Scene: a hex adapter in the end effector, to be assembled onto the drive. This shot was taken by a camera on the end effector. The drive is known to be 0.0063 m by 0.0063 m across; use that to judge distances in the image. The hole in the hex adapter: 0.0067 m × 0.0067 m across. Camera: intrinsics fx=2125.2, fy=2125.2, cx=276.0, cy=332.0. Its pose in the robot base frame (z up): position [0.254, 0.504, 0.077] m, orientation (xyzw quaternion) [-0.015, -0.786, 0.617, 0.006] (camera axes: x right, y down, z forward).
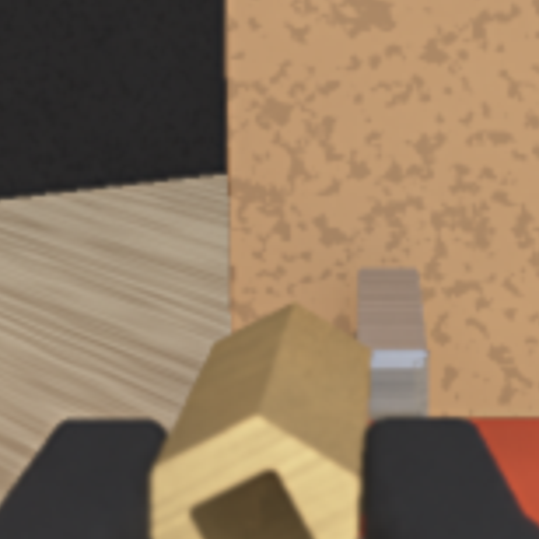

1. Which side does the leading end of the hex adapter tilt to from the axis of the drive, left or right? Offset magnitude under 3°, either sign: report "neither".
neither

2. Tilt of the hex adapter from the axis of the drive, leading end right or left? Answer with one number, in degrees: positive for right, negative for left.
1

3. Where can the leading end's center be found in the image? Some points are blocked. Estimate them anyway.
x=291, y=390

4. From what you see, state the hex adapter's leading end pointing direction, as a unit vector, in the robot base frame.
[-0.09, -0.99, -0.05]

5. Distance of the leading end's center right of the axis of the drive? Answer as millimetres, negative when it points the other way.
-8.7

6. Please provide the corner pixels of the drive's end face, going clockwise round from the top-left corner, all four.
x=362, y=360, x=422, y=360, x=421, y=418, x=362, y=418

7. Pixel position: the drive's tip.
x=392, y=389

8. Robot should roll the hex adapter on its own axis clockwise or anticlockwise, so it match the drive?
clockwise

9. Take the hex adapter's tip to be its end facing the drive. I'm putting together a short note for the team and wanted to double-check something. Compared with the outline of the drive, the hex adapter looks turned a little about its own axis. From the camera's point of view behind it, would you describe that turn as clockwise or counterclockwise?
Counterclockwise

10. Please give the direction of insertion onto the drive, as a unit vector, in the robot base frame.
[-0.07, -1.00, 0.00]

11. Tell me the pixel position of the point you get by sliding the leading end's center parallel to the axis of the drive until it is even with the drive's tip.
x=292, y=385

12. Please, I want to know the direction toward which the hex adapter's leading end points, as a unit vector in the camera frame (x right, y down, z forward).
[0.07, -0.19, 0.98]

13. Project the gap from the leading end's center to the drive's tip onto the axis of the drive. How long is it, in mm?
1.4 mm

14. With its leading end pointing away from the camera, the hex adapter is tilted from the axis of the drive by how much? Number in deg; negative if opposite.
3

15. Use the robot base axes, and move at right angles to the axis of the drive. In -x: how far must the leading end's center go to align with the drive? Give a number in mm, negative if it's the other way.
8.7
